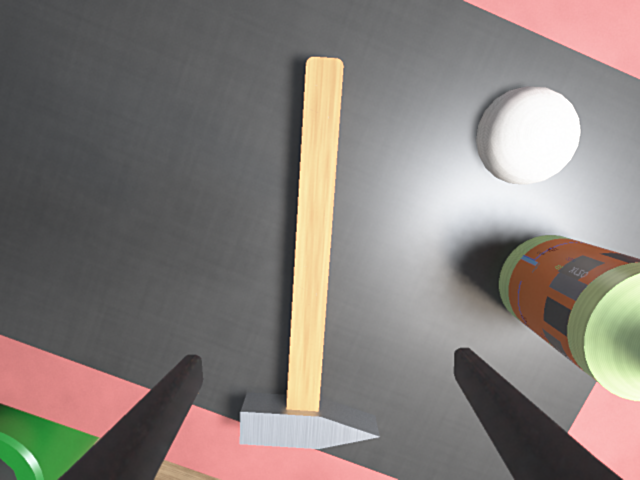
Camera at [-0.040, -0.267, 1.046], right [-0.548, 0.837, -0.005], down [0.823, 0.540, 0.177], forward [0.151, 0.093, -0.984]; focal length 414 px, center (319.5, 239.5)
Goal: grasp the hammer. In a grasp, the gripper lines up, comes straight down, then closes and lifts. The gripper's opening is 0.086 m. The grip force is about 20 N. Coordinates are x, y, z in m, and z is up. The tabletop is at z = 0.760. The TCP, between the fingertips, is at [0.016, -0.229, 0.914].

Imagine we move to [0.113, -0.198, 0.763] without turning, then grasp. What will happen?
It's held firmly, and lifts cleanly.
